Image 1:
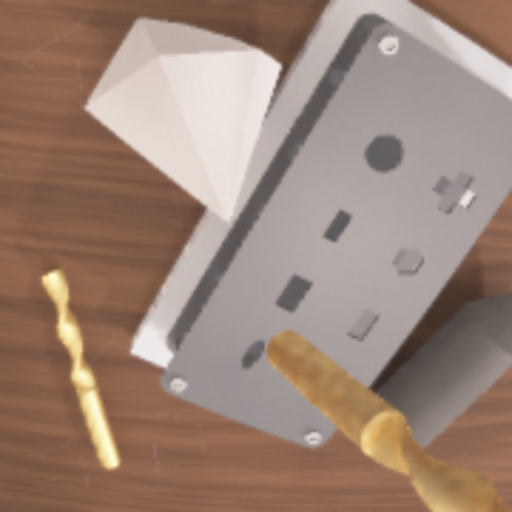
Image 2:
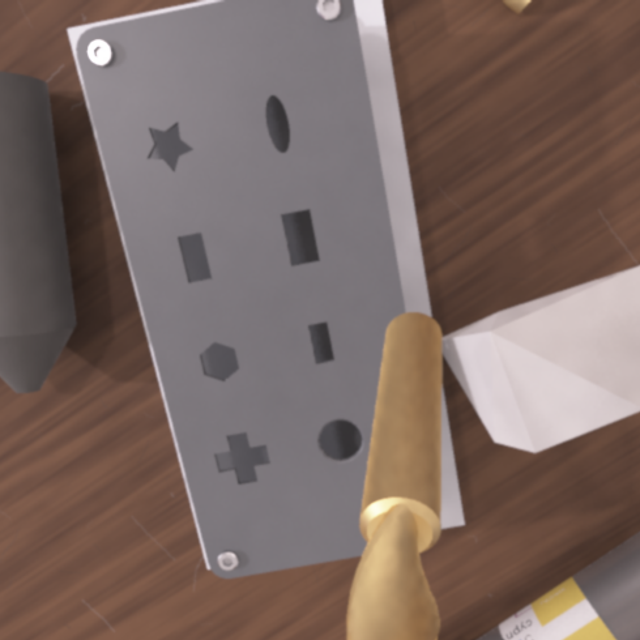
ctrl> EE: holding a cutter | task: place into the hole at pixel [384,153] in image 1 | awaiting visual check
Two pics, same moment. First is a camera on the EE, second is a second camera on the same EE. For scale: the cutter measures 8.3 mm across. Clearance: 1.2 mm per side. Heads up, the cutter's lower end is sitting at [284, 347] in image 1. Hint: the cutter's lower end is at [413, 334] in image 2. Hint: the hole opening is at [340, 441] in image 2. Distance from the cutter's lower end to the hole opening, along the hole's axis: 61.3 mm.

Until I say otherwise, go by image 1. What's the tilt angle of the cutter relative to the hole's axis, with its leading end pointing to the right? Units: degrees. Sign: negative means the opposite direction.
-22
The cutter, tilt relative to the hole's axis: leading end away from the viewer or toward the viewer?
Away
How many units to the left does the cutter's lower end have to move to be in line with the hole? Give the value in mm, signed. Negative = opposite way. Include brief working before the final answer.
Leading end at [284, 347], hole at [384, 153]
Gap along the axis ≈ 61.3 mm
Pushed straight in, it lands at [267, 224]
Its miss has a component of 134.5 px to the left
Scale that way ≈ 3.59 px/mm
Offset = 134.5 / 3.59 = 37.5 mm
Answer: -37.5
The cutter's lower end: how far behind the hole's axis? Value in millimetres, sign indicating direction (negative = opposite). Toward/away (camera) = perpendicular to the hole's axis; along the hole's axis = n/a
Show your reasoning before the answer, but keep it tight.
Image 1: leading end at [284, 347], hole at [384, 153]
Image 2: leading end at [413, 334], hole at [340, 441]
Let g be the gap along the axis, d the offset away from image 1's camera, and s the offset to the right in image 1
s ≈ -37.5 mm
In image 1 it looks 21.8 mm out along the axis: 0.38 g + 0.89 d + 0.24 s = 21.8
In image 2 it looks -16.2 mm out along the axis: 0.31 g - 0.45 d + 0.84 s = -16.2
Solving: g = 61.5 mm, d = 8.4 mm
Answer: 8.4
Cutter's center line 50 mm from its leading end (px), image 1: [421, 464]
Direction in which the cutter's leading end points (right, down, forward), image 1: [-0.43, -0.08, 0.90]
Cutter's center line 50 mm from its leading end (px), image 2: [393, 611]
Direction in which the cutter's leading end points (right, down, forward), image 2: [0.11, -0.57, 0.82]
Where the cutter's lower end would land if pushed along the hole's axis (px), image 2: [389, 292]
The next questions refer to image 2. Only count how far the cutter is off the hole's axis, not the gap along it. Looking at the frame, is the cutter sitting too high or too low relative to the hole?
Too high
